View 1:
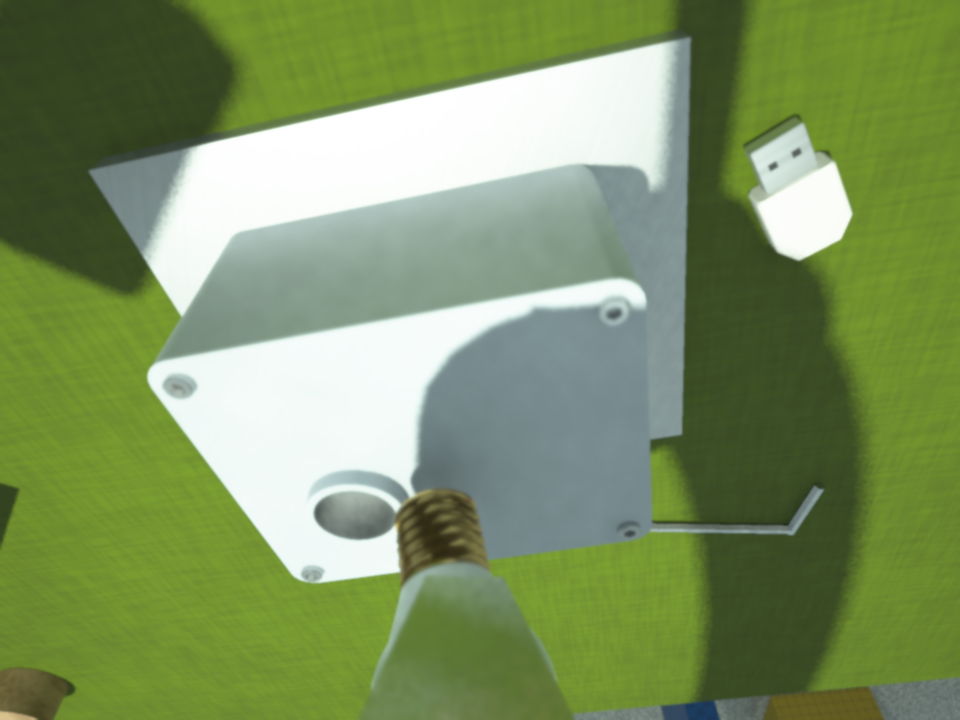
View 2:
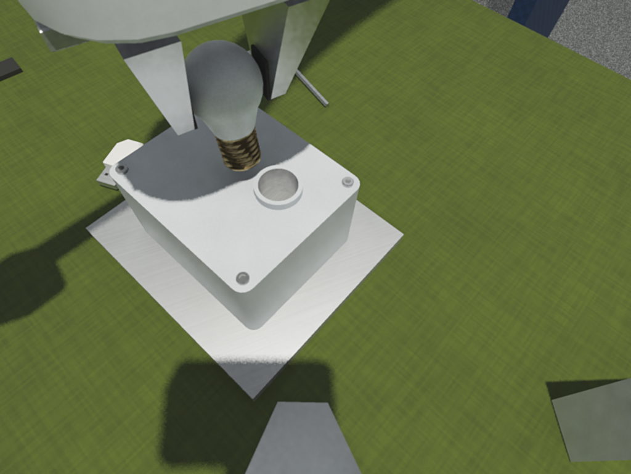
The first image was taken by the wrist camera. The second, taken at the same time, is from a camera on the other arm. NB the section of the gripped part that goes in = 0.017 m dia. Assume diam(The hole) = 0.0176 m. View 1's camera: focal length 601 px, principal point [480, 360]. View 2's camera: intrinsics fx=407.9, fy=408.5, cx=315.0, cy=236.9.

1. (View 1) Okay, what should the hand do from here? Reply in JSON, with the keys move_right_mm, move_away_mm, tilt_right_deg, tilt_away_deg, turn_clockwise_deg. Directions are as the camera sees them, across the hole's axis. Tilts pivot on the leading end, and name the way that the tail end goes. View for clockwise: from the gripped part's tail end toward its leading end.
{"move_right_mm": -16.4, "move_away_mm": 9.0, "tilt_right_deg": -9, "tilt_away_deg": 2, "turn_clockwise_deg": 0}
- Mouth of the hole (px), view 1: [355, 516]
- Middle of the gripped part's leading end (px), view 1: [435, 513]
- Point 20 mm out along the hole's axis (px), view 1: [340, 606]
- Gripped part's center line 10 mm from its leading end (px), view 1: [442, 556]
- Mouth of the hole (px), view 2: [278, 184]
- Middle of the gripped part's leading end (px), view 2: [242, 158]
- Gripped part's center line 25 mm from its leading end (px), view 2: [229, 109]
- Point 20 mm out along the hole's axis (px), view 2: [276, 153]
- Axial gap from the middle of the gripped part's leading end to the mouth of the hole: 4.3 mm
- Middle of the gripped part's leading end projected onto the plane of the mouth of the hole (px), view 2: [243, 164]
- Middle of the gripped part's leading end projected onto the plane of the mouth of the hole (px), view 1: [436, 496]

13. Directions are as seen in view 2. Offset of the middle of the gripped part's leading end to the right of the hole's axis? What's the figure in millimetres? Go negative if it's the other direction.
-13.9

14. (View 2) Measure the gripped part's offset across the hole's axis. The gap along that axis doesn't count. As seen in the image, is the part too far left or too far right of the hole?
Too far left
